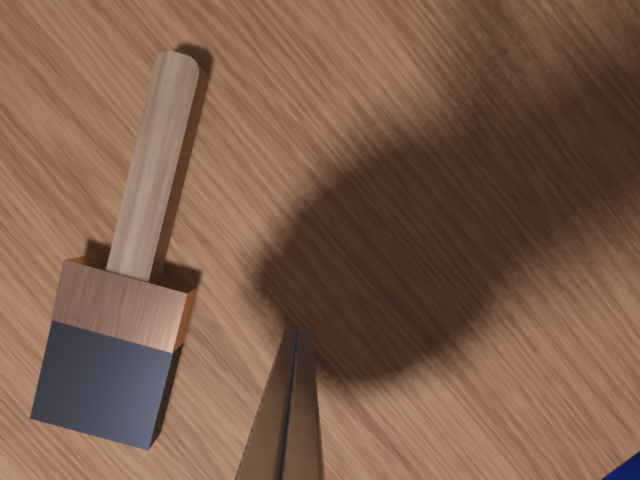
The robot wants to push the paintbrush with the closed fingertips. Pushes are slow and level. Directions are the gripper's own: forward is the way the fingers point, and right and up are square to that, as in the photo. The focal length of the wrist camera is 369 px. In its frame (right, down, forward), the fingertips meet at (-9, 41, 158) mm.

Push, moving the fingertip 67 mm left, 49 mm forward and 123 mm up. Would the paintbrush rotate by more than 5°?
Yes

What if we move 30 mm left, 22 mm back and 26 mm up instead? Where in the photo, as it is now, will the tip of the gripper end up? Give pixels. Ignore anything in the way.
(204, 320)

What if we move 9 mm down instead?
(298, 352)

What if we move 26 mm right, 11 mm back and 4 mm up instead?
(360, 348)

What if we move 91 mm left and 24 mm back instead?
(49, 375)
